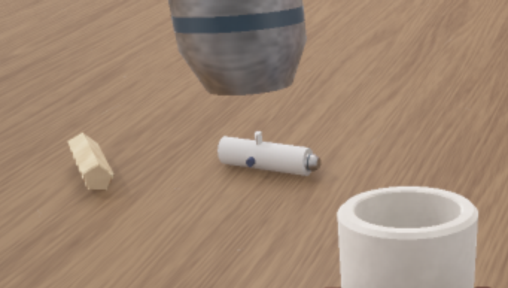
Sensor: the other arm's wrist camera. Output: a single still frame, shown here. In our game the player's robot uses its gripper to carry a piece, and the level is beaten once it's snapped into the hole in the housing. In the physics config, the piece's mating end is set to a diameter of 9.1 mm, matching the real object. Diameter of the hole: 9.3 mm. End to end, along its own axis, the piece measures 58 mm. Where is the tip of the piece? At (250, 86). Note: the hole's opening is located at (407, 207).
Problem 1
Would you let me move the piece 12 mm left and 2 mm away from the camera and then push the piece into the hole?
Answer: Not yet. That move goes the wrong way. Tilt the piece's rear end 3° right, pivoting on its tip. Move the piece 12 mm right and 2 mm away from the camera. Then guide it straight in.
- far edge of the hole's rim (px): (402, 190)
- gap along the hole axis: 11 mm
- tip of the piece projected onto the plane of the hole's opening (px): (266, 223)
